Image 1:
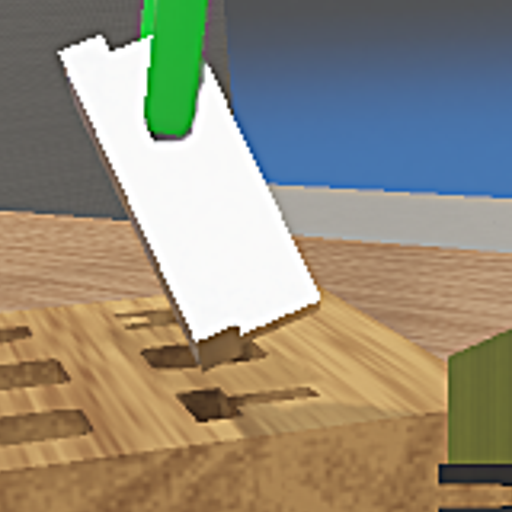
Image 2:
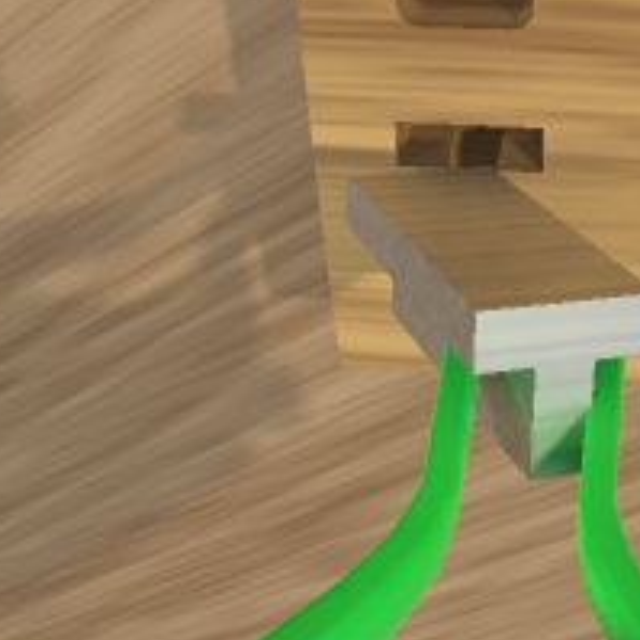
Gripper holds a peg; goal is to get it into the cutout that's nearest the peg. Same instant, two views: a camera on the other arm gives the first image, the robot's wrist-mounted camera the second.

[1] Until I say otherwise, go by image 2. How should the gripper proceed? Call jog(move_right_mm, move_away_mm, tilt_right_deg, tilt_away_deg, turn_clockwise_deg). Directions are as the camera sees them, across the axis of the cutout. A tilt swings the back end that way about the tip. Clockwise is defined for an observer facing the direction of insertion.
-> jog(4.4, -2.2, -23, 23, -7)
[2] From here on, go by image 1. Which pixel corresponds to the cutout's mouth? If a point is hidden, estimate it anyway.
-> (250, 399)
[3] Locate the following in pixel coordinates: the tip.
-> (260, 331)
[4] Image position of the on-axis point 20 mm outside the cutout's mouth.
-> (237, 249)
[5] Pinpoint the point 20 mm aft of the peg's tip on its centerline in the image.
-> (194, 194)
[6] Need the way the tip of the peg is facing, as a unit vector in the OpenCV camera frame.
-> [0.44, 0.89, -0.10]
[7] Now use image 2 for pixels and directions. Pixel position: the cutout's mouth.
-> (471, 187)
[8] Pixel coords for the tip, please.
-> (417, 242)
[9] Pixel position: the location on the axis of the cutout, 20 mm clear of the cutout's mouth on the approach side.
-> (445, 292)
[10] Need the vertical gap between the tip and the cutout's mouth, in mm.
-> 10.0
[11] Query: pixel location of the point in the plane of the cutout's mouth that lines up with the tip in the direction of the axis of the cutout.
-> (431, 192)
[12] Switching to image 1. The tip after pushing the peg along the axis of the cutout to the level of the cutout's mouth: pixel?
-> (266, 406)
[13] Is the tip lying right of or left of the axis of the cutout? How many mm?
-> 2.0 mm right
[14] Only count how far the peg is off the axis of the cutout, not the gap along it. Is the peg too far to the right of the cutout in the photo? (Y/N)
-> Y
